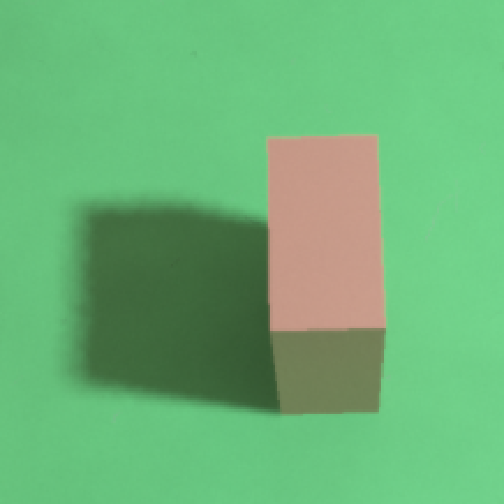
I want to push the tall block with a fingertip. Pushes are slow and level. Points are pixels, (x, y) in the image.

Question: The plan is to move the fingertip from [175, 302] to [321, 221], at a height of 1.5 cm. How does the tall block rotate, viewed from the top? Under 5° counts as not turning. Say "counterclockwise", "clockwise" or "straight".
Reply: clockwise
